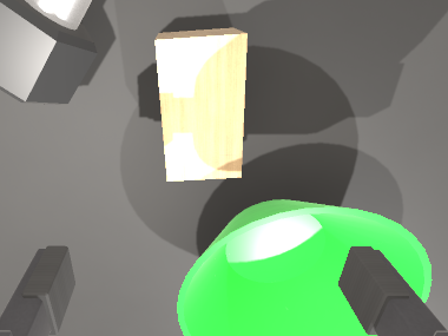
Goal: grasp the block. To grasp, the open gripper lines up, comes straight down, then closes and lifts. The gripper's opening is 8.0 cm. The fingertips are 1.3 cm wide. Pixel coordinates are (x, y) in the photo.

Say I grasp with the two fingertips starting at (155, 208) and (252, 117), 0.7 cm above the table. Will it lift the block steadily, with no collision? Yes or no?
No
